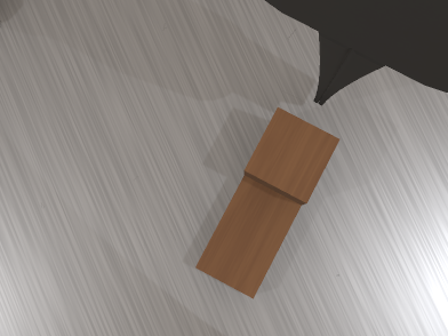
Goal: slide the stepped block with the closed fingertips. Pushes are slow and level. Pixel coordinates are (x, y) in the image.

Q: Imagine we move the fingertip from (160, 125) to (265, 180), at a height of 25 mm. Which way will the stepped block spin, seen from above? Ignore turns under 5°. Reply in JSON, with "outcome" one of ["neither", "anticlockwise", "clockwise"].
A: {"outcome": "neither"}

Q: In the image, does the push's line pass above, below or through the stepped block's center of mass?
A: Through it

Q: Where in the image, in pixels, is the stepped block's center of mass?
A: (274, 187)

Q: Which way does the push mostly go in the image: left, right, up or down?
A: right
